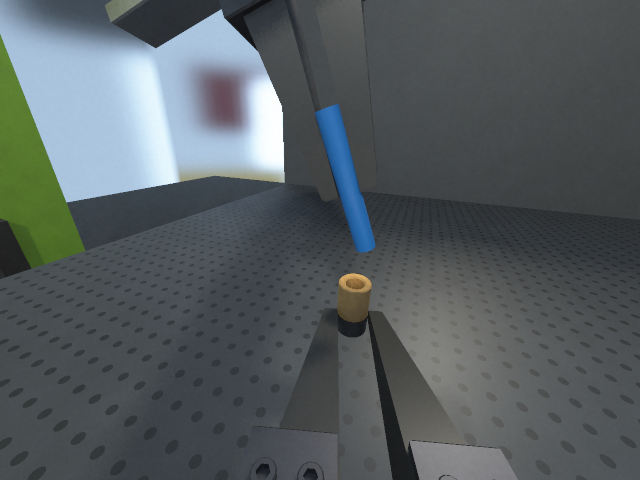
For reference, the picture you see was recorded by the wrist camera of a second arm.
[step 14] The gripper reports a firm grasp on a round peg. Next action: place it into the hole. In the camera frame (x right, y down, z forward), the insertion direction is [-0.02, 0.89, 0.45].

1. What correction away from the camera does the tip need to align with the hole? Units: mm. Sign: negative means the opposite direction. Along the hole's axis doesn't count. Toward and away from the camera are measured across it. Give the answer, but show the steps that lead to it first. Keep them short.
Tip at (365, 247), hole at (355, 282)
Gap along the axis ≈ 17.5 mm
Pushed straight in, it lands at (361, 285)
Its miss has a component of 2.7 px towards the camera
Scale that way ≈ 1.49 px/mm
Offset = 2.7 / 1.49 = 1.8 mm
So: 1.8
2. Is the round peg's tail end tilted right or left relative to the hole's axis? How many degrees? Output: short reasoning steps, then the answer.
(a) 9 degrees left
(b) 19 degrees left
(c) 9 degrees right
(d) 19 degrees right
Tip at (365, 247)
30 mm back along its center line: (342, 166)
If it were straight, that would be at (375, 161)
The difference has a component of 31.9 px left
At about 3.22 px/mm, that's 31.9 / 3.22 = 9.9 mm
Its tail end leans asin(9.9 / 30) = 19° that way, so its tip points right
So: b
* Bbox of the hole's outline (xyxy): [345, 276, 364, 288]
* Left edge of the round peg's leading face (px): (355, 248)
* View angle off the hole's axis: 54 degrees
